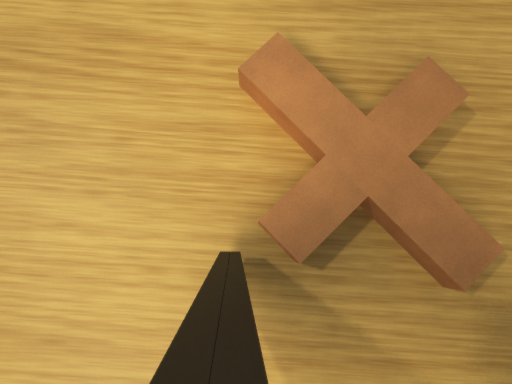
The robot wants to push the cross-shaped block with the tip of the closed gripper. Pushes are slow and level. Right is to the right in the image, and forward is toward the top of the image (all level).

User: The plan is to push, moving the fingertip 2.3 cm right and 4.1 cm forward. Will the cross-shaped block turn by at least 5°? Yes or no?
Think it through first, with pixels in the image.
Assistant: The push goes from (230, 265) to (280, 176).
In the image, it goes mostly up.
The center of mass is at (361, 160).
The push's line passes left of the center of mass.
Pushing up, left of the center of mass, turns it clockwise.
Answer: Yes
